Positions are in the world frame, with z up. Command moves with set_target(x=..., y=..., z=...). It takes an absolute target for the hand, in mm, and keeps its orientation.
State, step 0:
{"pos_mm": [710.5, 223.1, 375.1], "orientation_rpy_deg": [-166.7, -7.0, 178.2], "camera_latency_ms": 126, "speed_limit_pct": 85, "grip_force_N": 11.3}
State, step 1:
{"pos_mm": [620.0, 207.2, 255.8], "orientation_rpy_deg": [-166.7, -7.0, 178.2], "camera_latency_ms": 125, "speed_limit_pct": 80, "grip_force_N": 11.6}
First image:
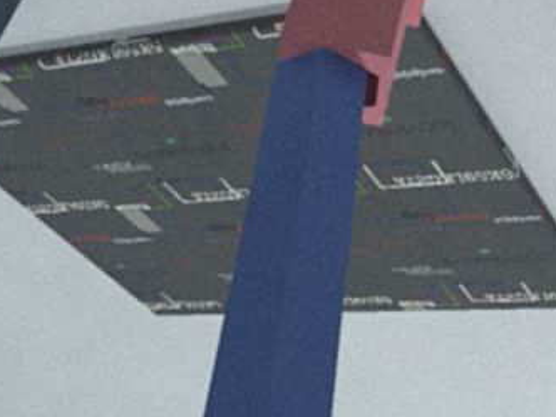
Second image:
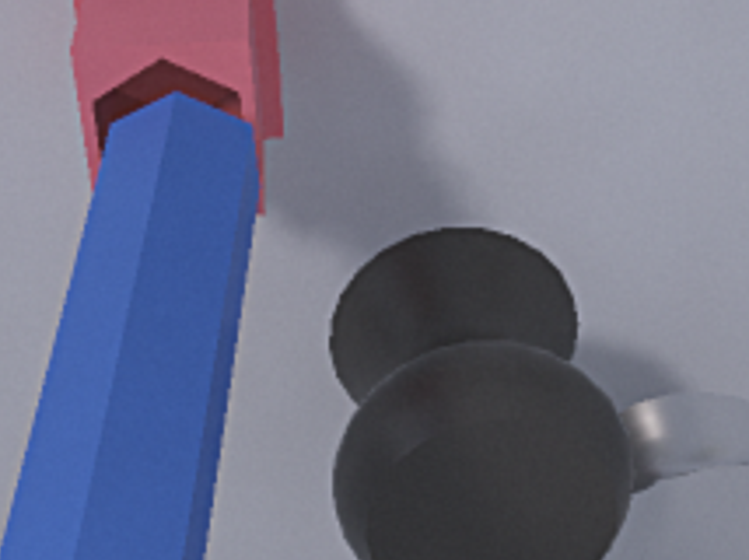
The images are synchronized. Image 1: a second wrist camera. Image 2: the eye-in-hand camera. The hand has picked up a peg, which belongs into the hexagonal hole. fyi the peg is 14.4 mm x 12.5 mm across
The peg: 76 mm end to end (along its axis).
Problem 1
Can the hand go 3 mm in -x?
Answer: set_target(x=617.0, y=207.2, z=255.8)
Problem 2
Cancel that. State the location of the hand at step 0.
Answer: [710.5, 223.1, 375.1]
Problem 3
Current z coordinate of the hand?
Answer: 255.8
